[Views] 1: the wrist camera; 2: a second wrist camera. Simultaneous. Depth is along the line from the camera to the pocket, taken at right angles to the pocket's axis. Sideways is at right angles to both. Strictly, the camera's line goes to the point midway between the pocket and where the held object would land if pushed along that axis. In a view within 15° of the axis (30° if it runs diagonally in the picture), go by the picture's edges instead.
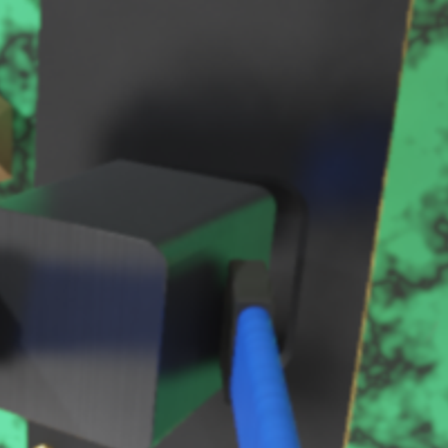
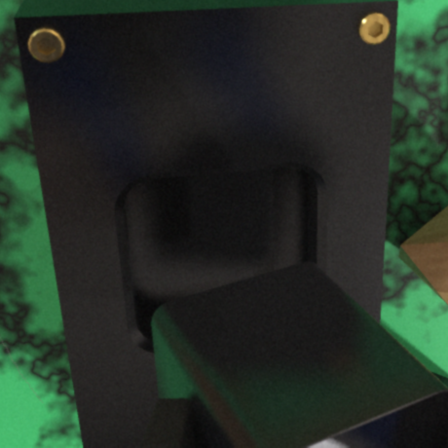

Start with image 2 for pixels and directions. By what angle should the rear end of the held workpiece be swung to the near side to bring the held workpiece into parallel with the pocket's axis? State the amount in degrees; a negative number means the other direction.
4
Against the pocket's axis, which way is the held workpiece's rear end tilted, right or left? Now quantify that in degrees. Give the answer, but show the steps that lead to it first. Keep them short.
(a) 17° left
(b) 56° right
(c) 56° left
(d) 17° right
Leading end at x=241, y=354
20 mm back along its center line: x=284, y=411
If it were straight, that would be at x=255, y=417
The difference has a component of 29.5 px right
At about 5.13 px/mm, that's 29.5 / 5.13 = 5.8 mm
Its rear end leans asin(5.8 / 20) = 17° that way, so its leading end points left
Answer: d
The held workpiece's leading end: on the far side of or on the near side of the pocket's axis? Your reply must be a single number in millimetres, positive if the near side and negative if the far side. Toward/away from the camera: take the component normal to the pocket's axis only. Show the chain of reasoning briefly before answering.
Image 2: leading end at x=241, y=354, pocket at x=226, y=262
Image 1: leading end at x=181, y=262, pocket at x=194, y=272
Let g be the gap along the axis, d the offset away from image 2's camera, and s the offset to the right in image 2
s ≈ -1.4 mm
In image 2 it looks 20.2 mm out along the axis: 0.52 g + 0.85 d + 0.01 s = 20.2
In image 1 it looks -0.7 mm out along the axis: 0.36 g - 0.83 d + 0.44 s = -0.7
Solving: g = 22.6 mm, d = 9.9 mm
Answer: -9.9
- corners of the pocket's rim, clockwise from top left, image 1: x=104, y=166, x=304, y=189, x=281, y=374, x=94, y=347
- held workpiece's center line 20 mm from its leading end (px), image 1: x=134, y=288
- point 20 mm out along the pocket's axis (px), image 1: x=179, y=302
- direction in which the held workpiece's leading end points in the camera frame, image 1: [0.51, -0.25, 0.82]
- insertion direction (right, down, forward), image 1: [0.24, -0.32, 0.92]
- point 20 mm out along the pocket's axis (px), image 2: x=238, y=309
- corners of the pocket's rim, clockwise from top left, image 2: x=120, y=185, x=320, y=168, x=317, y=328, x=138, y=351
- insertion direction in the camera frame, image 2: [-0.21, -0.42, 0.88]
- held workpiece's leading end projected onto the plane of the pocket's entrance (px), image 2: x=228, y=297
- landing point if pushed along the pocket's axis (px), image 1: x=197, y=231
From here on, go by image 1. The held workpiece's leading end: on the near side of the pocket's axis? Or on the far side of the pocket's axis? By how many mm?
9.3 mm to the near side
